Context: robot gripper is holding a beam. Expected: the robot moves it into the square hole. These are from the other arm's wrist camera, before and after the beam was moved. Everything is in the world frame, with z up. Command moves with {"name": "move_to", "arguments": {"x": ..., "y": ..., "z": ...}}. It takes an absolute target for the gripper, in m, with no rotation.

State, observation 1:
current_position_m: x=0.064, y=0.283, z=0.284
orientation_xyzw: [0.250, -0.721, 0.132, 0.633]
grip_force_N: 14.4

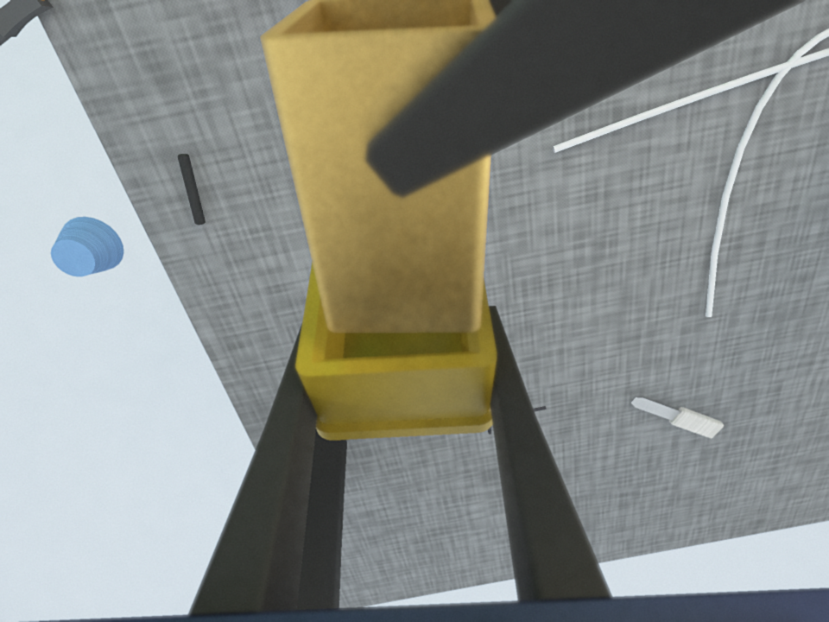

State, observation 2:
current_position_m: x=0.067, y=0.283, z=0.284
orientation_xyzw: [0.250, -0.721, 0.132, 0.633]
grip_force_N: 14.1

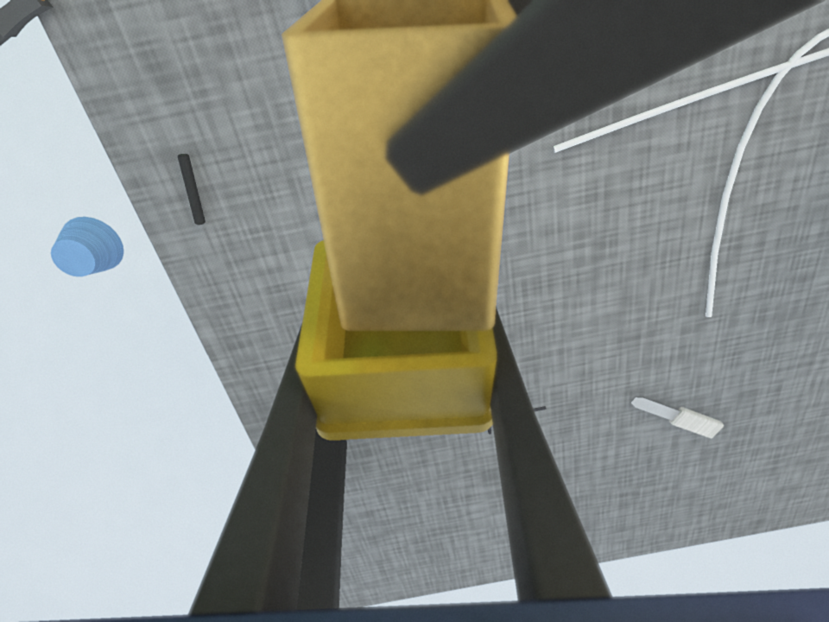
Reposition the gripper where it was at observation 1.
{"name": "move_to", "arguments": {"x": 0.064, "y": 0.283, "z": 0.284}}
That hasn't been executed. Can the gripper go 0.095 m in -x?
{"name": "move_to", "arguments": {"x": -0.028, "y": 0.283, "z": 0.284}}
